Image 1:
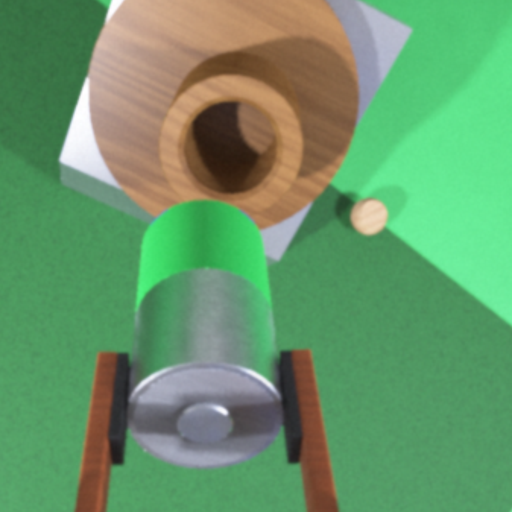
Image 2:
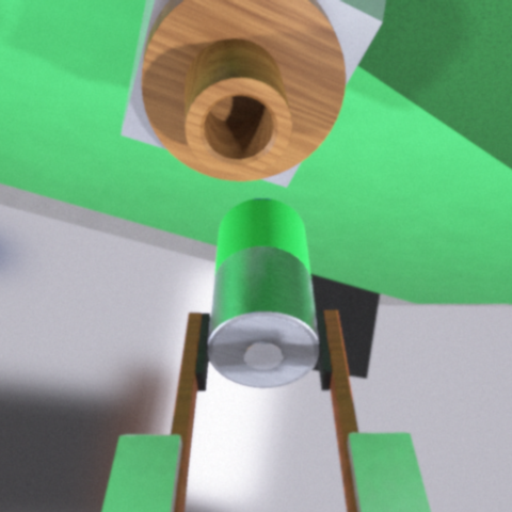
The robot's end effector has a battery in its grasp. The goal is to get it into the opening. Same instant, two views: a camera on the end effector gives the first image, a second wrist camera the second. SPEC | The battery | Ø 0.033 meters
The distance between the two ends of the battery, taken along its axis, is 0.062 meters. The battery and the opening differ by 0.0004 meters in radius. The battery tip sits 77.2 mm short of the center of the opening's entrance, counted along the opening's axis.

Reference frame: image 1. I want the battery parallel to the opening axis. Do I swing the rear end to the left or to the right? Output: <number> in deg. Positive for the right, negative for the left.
-7

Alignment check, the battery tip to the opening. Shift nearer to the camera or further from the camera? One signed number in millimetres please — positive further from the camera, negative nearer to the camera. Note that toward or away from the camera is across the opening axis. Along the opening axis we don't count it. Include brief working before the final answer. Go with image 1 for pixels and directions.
Image 1: tip at x=202, y=252, opening at x=230, y=150
Image 2: tip at x=261, y=236, opening at x=239, y=131
Let g be the gap along the axis, d the offset away from image 1's camera, and s the offset to the right in image 1
s ≈ -2.7 mm
In image 1 it looks 27.1 mm out along the axis: 0.3 g + 0.95 d + 0.02 s = 27.1
In image 2 it looks 38.1 mm out along the axis: 0.53 g - 0.83 d - 0.2 s = 38.1
Solving: g = 77.4 mm, d = 4.2 mm
Answer: -4.2

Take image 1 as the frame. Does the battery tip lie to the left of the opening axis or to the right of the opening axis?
left

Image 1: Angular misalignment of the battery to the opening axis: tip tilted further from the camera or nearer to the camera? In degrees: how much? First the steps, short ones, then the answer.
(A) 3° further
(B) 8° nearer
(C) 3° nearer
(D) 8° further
Tip at x=202, y=252
50 mm back along its center line: x=204, y=383
If it were straight, that would be at x=183, y=354
The difference has a component of 27.1 px further from the camera
At about 3.78 px/mm, that's 27.1 / 3.78 = 7.2 mm
Its rear end leans asin(7.2 / 50) = 8° that way, so its tip points nearer to the camera
Answer: B

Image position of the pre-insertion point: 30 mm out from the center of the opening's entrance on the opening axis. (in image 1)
x=225, y=180

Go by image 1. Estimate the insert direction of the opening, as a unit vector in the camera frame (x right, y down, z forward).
[0.09, -0.56, 0.82]

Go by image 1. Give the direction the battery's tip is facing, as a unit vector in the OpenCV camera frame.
[0.00, -0.69, 0.72]

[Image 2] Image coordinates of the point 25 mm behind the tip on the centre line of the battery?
x=262, y=277

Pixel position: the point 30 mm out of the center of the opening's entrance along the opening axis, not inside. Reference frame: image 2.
x=243, y=169

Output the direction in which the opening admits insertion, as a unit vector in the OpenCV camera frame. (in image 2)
[-0.09, -0.79, 0.60]

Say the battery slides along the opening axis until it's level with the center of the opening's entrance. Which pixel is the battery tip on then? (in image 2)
x=245, y=124

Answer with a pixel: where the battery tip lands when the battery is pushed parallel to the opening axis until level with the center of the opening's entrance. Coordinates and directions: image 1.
x=220, y=160
